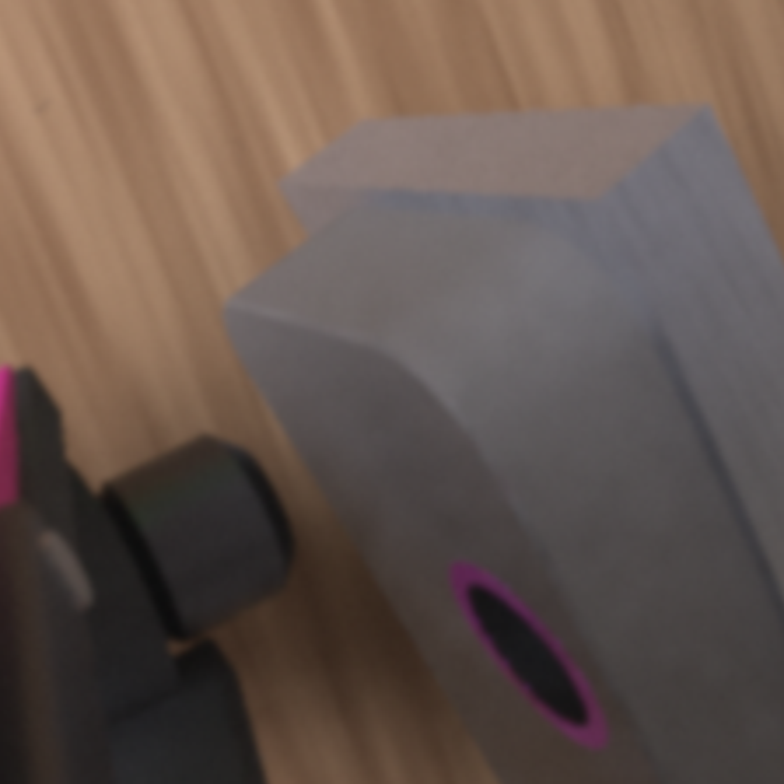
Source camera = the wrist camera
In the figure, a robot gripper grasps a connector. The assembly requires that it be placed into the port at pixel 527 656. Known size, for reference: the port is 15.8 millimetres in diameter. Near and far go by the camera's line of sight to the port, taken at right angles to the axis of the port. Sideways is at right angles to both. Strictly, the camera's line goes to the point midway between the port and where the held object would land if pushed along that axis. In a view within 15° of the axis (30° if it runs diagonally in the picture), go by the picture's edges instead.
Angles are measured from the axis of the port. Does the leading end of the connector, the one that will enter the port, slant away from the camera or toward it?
away

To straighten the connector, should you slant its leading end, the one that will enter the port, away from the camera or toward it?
toward

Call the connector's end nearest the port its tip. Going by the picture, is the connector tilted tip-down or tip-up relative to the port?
tip-down

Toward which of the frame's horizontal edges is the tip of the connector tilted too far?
Toward the bottom edge

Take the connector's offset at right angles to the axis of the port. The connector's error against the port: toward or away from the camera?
Away

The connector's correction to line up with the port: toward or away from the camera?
Toward

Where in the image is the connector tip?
(264, 502)

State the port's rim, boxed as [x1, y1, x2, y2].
[466, 582, 589, 727]

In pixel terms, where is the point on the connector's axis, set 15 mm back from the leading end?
(106, 580)

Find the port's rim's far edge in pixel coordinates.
(504, 663)

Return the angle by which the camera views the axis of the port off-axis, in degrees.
76 deg

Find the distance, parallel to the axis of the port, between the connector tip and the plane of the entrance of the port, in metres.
0.009 m

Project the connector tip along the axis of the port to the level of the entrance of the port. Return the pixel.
(345, 439)

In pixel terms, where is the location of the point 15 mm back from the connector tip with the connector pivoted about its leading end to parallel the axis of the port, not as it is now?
(121, 608)
